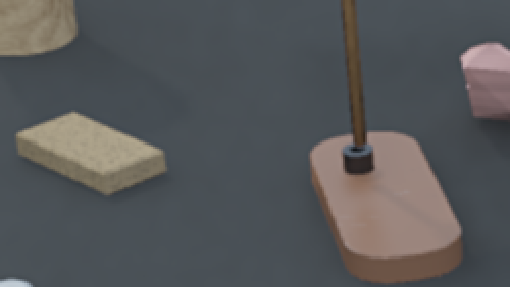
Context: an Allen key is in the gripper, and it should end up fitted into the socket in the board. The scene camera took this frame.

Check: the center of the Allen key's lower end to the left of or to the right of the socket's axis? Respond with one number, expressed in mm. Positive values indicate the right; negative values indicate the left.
1
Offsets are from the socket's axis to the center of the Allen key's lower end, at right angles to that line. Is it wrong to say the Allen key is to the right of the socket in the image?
No
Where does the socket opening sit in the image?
(357, 149)
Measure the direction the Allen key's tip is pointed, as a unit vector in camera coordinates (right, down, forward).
[0.04, 0.89, 0.45]
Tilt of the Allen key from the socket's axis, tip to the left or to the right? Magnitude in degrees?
0°
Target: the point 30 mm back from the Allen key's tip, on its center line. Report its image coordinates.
(349, 16)
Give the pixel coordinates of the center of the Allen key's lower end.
(360, 144)
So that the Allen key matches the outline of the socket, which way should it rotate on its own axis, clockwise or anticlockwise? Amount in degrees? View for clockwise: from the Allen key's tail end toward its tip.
Can't tell exactly from this view: probably between 67° clockwise and 2° clockwise. I'd look again from closer, or from another side.
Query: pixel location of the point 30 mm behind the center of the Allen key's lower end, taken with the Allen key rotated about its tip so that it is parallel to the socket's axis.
(349, 18)
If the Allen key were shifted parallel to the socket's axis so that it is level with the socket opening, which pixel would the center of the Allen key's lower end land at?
(361, 156)
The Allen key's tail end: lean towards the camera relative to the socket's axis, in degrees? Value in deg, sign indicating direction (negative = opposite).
-4
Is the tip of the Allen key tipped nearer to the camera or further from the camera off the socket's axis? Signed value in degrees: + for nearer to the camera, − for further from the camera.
4
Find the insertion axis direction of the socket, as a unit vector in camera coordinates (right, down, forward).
[0.03, 0.86, 0.51]
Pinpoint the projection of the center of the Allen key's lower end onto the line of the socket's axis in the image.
(356, 136)
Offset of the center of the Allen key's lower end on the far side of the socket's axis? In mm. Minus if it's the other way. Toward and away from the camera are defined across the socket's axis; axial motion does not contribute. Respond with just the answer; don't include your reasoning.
-4
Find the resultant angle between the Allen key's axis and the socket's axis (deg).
4°
